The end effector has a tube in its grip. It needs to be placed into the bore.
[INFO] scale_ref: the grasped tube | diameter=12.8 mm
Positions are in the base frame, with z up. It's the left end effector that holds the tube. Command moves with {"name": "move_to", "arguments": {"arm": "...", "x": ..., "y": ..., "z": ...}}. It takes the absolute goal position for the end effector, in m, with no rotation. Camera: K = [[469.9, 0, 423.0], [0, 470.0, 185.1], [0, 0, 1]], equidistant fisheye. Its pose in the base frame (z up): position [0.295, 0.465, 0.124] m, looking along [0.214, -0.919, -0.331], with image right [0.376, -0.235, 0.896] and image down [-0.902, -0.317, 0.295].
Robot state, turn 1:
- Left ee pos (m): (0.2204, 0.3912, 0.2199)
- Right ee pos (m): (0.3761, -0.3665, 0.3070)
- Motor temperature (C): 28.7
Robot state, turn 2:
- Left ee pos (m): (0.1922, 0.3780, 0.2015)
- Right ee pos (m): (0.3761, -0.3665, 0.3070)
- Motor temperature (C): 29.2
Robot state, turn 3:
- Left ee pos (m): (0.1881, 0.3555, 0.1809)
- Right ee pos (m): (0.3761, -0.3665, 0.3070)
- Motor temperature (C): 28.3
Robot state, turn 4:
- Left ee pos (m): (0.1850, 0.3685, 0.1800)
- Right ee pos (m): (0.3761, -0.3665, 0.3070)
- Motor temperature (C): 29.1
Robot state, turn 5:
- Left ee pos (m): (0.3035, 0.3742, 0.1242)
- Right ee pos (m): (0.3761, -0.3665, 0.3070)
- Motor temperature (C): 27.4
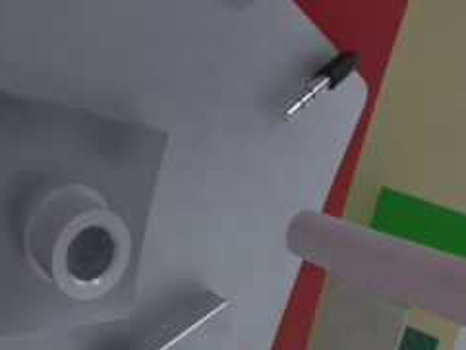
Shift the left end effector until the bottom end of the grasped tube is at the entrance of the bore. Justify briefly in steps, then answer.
Now at (0.3035, 0.3742, 0.1242)
Move by (-0.0270, 0.0372, -0.0296)
x: 0.3035 - 0.0270 = 0.2765
y: 0.3742 + 0.0372 = 0.4114
z: 0.1242 - 0.0296 = 0.0946
Answer: {"name": "move_to", "arguments": {"arm": "left", "x": 0.2765, "y": 0.4114, "z": 0.0946}}
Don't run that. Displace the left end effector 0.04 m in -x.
{"name": "move_to", "arguments": {"arm": "left", "x": 0.2635, "y": 0.3742, "z": 0.1242}}
